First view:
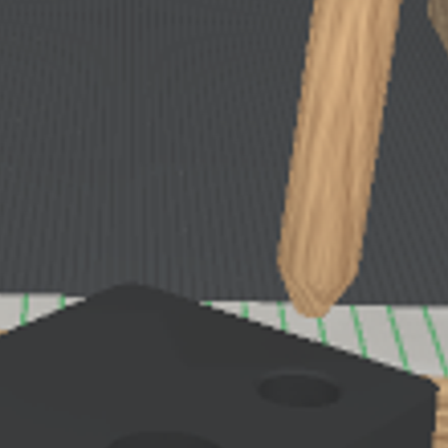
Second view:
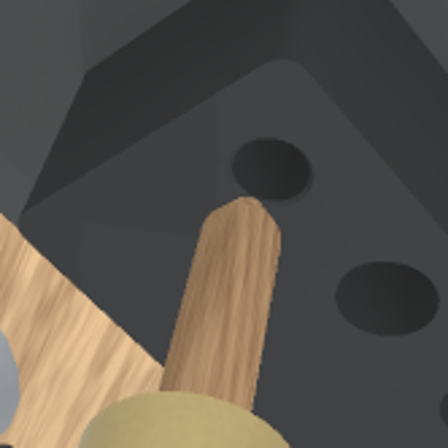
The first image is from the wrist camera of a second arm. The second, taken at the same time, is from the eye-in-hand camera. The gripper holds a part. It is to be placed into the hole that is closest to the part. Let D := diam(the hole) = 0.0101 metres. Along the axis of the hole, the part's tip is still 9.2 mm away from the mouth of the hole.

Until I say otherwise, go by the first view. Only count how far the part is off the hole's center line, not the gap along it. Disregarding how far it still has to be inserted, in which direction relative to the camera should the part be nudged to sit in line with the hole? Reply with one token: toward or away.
toward
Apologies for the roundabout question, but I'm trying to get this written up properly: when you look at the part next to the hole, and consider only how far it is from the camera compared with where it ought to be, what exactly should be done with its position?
Move it closer to the camera
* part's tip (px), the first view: x=310, y=311
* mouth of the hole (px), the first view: x=299, y=387
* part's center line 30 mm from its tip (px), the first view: x=347, y=68
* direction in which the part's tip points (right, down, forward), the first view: [-0.11, 0.91, 0.40]
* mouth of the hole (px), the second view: x=270, y=172
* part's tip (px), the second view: x=247, y=209
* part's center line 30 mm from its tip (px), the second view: x=209, y=379
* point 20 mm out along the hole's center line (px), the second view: x=247, y=278
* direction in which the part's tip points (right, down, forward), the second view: [0.17, -0.60, 0.78]
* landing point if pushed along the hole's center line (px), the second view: x=257, y=164
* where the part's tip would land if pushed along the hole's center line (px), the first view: x=305, y=381
